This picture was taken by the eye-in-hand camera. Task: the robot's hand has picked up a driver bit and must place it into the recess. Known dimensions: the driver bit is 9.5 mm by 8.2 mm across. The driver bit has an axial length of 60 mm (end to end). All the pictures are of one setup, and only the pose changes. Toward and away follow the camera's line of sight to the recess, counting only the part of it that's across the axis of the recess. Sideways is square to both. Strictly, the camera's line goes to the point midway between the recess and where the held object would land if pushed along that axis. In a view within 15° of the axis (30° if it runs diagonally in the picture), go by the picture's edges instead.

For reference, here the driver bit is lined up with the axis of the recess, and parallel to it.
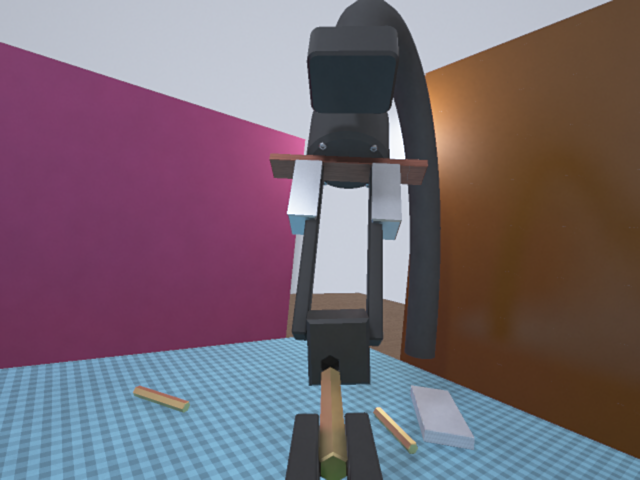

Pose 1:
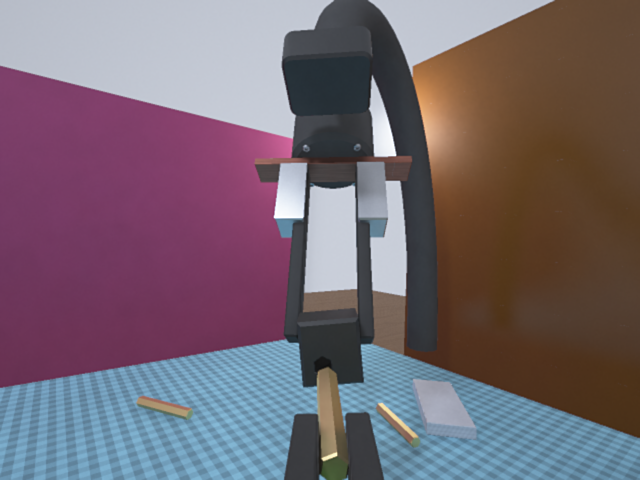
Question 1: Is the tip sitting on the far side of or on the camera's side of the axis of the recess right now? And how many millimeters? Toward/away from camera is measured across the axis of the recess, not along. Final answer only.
camera's side, 1.4 mm

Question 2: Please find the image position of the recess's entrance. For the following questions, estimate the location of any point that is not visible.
(322,366)

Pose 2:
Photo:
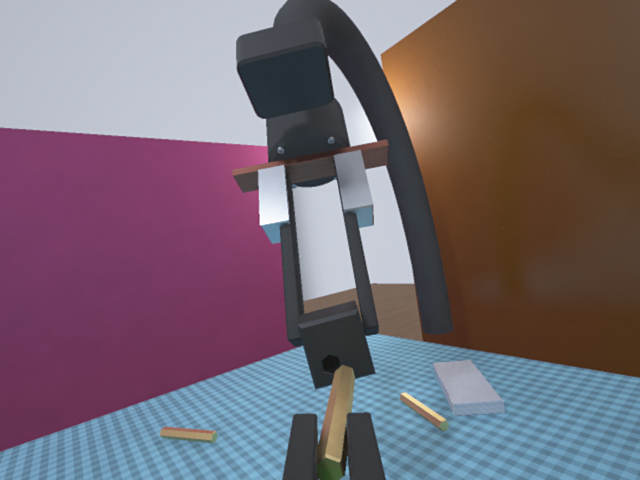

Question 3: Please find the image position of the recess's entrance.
(331,364)

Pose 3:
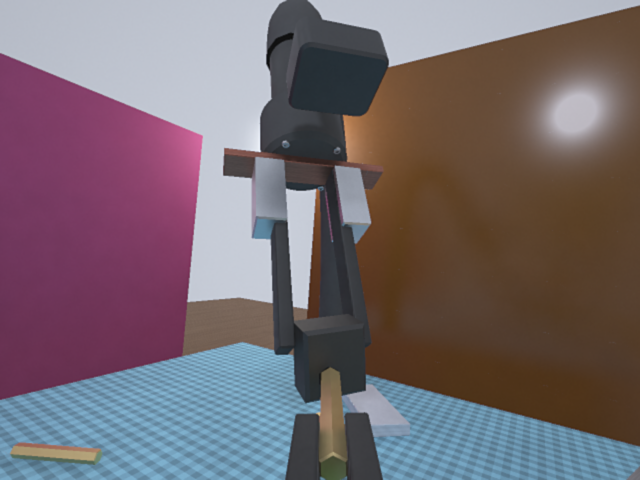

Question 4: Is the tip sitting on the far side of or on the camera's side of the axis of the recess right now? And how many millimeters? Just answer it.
camera's side, 1.2 mm

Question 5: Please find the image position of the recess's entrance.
(328,377)

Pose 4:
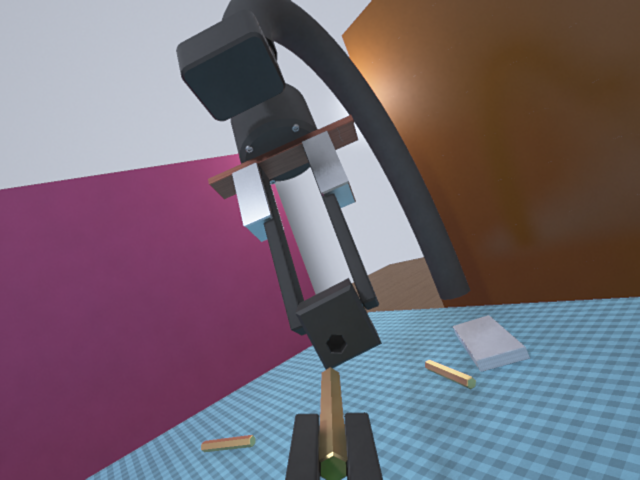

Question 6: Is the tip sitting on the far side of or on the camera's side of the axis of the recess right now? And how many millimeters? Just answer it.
far side, 10.5 mm

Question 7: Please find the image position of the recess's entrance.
(336,344)

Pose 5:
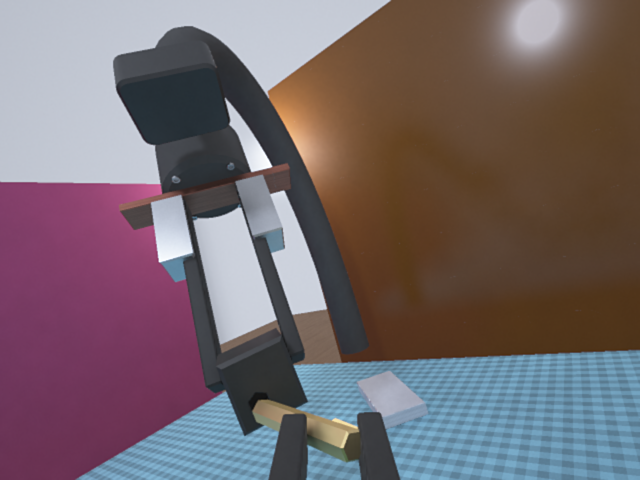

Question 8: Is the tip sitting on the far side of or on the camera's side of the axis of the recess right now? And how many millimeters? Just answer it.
far side, 1.5 mm

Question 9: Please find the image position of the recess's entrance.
(259,403)

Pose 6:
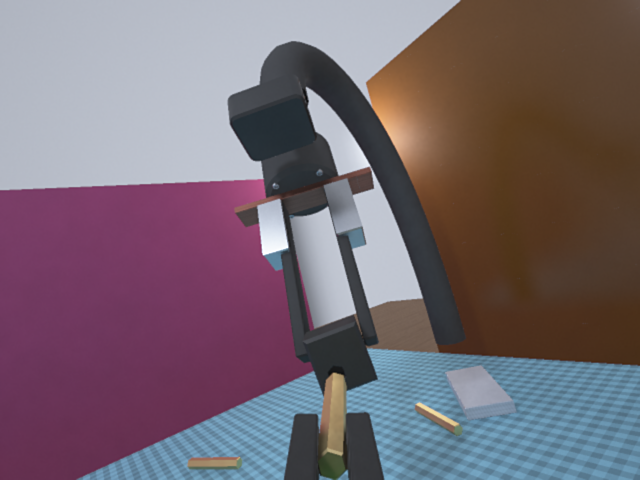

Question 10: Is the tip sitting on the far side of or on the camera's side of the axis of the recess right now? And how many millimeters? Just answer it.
camera's side, 7.0 mm

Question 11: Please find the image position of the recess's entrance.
(336,374)

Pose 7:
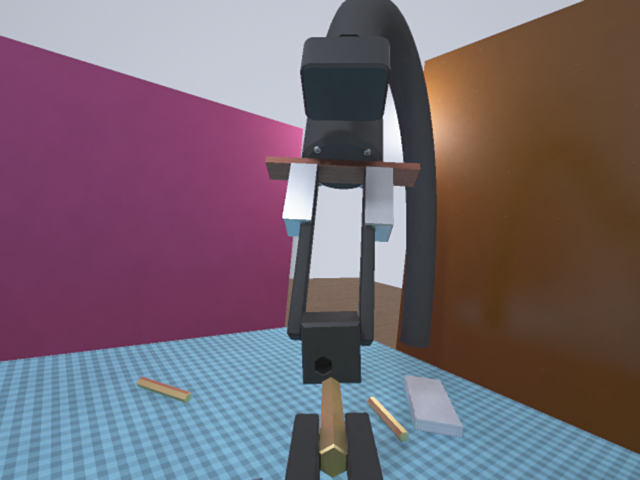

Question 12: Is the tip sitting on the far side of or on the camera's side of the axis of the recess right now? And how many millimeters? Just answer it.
camera's side, 0.7 mm

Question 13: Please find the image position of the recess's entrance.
(323,366)
